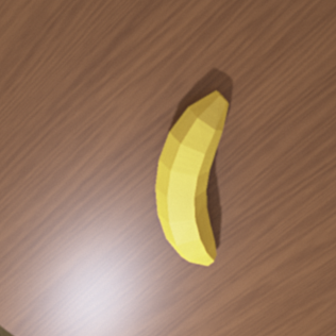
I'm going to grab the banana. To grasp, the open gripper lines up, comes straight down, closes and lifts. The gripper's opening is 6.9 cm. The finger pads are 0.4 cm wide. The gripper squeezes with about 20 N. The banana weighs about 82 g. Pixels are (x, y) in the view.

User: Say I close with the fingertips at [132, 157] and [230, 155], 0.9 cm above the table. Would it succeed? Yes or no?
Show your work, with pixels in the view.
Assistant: Way in: clear.
The fingers overlap it by 2.2 cm from their tips.
Width at the pads: 3.7 cm
Once gripped, the pads press on it about 5° from head-on.
Weight: about 82 g
Center of mass: [189, 188], 2.3 cm horizontally from the middle of where it's gripped
The pads can hold that.
Answer: Yes
